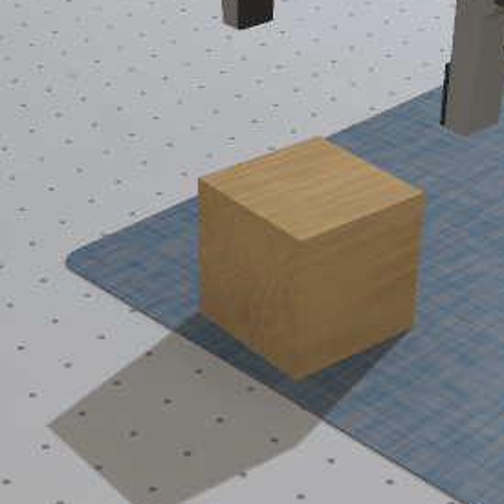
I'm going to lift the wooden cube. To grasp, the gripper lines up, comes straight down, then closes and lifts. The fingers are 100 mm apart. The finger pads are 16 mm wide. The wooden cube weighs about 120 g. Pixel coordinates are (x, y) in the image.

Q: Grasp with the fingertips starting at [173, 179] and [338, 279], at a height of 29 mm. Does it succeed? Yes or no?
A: No
